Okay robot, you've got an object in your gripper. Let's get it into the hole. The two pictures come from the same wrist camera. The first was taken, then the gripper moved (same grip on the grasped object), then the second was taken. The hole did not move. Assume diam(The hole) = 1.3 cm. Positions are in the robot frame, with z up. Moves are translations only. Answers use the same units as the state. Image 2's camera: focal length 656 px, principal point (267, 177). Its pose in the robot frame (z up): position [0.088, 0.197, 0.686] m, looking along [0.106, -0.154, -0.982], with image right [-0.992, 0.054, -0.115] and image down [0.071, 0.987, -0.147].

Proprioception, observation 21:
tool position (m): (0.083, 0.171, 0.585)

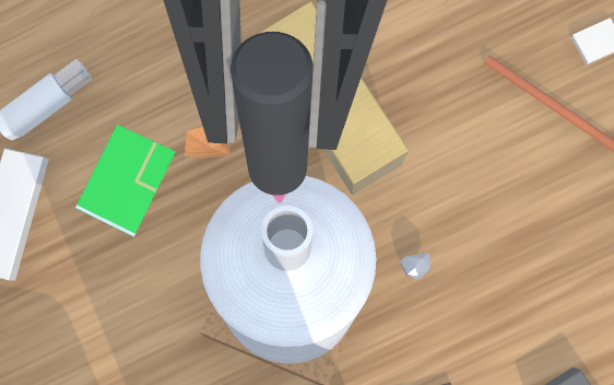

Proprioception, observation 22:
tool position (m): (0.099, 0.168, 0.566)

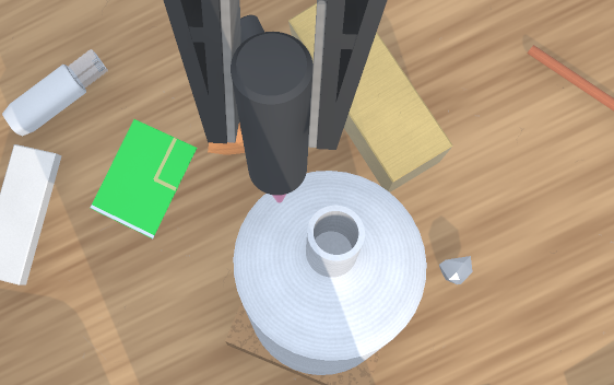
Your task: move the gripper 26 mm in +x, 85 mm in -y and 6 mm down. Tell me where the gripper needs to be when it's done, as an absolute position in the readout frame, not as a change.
(0.125, 0.083, 0.560)
